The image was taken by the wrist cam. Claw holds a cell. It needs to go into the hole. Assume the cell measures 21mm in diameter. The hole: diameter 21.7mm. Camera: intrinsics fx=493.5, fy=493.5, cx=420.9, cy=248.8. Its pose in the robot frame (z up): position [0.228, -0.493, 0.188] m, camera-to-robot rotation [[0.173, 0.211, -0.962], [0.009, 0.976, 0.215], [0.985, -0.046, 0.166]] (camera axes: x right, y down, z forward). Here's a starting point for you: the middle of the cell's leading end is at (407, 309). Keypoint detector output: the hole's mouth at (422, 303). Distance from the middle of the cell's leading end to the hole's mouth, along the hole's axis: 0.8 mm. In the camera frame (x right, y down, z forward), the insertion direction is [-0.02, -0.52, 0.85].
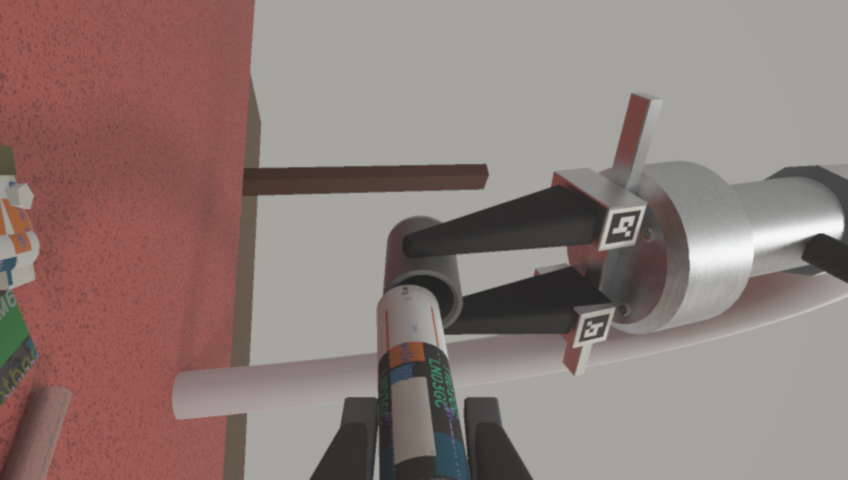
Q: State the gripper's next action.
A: Swing the cell's rear end 4° left, pivoting on its leading end. Shift the cell 5 mm right and 2 mm towards the camera. Then push it straight in.
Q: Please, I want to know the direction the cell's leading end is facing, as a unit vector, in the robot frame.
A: [-0.94, -0.33, 0.08]
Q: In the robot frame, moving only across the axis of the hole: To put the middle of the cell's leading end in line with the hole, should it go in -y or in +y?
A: -y
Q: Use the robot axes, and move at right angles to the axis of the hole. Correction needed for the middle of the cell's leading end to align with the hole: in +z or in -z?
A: +z
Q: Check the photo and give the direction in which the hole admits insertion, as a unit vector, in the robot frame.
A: [-0.93, -0.33, 0.15]
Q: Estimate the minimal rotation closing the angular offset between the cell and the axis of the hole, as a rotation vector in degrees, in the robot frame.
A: [-1, 4, 0]
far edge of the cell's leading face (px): (408, 333)
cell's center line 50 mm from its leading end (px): (420, 432)
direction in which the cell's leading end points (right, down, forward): [-0.09, -0.52, 0.85]
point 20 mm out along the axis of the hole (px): (423, 344)
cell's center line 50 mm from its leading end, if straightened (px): (406, 433)
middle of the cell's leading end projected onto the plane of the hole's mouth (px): (407, 307)
